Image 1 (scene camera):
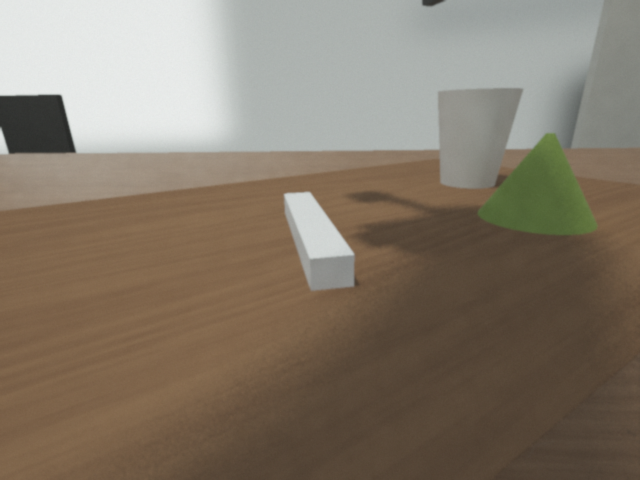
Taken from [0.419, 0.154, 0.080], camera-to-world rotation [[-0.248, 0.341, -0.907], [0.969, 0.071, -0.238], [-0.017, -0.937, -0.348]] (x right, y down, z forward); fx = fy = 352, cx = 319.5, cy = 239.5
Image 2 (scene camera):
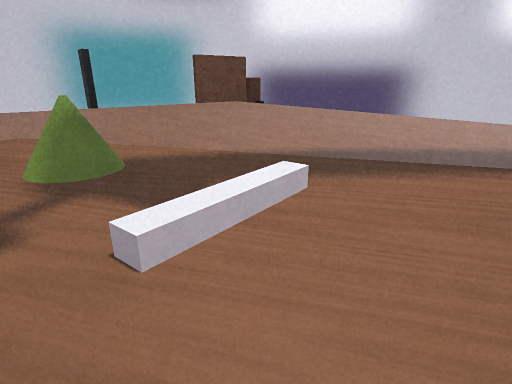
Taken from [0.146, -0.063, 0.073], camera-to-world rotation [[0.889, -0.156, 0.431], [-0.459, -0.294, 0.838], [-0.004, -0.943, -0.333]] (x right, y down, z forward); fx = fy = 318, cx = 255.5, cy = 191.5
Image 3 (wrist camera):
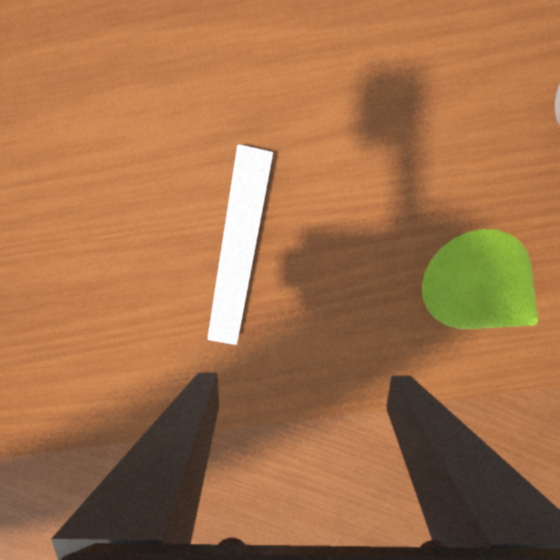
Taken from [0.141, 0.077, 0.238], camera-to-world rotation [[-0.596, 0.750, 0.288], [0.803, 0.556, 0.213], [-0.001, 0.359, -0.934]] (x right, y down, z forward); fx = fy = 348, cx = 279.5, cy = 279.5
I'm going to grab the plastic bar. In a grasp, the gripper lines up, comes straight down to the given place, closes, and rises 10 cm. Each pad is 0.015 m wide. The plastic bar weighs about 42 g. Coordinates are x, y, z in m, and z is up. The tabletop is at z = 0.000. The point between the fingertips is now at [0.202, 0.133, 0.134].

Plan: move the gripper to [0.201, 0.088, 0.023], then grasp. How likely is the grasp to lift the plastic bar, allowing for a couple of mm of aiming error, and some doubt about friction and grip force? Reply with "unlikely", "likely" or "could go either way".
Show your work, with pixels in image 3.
Open fingertips: [189, 239] and [287, 241]
Their height above the table: 0.023 m
Way in: clear.
Between the pads: nothing. They close 0.007 m short of it.
Answer: unlikely

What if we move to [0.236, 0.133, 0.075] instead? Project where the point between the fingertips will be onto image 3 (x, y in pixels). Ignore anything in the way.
[259, 360]
